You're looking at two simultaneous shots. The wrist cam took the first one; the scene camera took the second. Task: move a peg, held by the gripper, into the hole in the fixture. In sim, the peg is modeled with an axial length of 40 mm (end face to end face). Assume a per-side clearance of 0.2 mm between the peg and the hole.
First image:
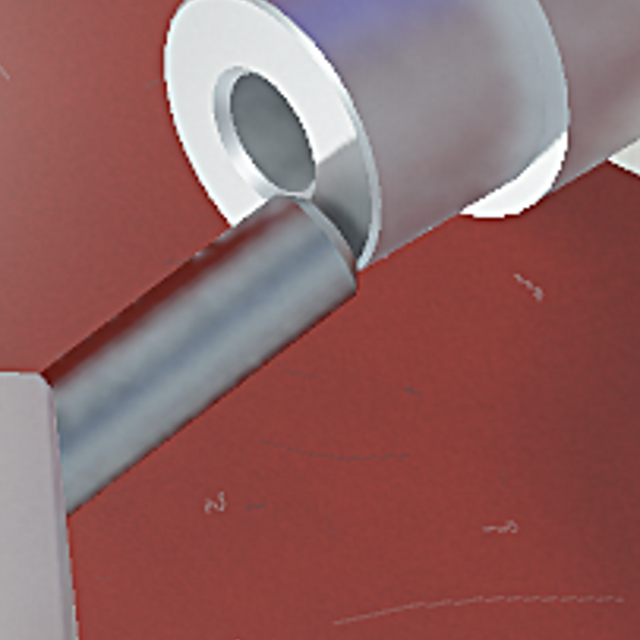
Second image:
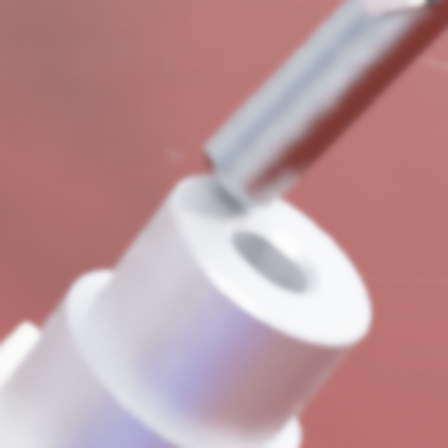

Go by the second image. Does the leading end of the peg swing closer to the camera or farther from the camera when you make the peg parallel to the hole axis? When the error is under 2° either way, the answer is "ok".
farther

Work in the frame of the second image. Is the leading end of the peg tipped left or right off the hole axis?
left

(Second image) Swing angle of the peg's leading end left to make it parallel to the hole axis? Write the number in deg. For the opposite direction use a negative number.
-7

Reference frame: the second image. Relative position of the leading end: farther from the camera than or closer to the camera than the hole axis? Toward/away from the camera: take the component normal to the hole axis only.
farther
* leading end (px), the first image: (327, 235)
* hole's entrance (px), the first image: (263, 138)
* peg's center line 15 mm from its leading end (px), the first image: (145, 374)
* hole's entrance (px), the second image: (274, 256)
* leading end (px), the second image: (229, 185)
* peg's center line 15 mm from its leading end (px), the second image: (343, 69)
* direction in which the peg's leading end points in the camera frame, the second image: [-0.70, 0.68, 0.21]
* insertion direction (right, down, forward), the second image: [-0.56, 0.66, 0.50]
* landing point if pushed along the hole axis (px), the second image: (222, 193)
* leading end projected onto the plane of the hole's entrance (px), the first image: (340, 228)

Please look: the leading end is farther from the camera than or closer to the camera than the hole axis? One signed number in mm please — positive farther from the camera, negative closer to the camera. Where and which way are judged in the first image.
-3
